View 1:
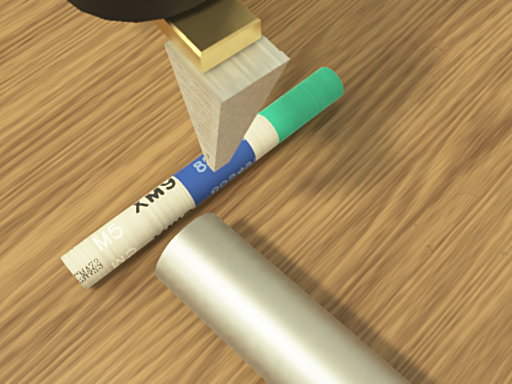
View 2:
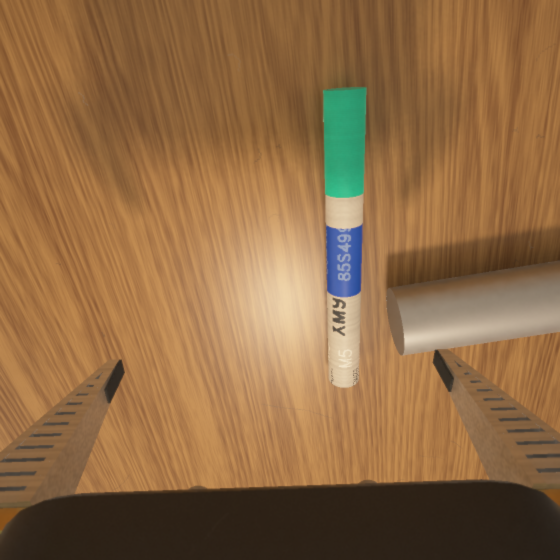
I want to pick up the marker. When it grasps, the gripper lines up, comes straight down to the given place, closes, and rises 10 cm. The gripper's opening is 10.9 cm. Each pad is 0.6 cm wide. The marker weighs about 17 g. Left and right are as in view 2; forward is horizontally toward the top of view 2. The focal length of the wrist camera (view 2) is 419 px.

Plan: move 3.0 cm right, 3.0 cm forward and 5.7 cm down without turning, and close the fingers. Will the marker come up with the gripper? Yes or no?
Yes

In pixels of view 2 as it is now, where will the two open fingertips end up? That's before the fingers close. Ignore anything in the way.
[220, 227] and [467, 219]

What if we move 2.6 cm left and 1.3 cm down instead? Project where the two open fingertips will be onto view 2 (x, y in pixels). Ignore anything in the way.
[63, 345] and [352, 336]

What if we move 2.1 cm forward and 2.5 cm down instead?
[135, 280] and [419, 271]

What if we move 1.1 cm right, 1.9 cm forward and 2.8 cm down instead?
[166, 281] and [444, 273]
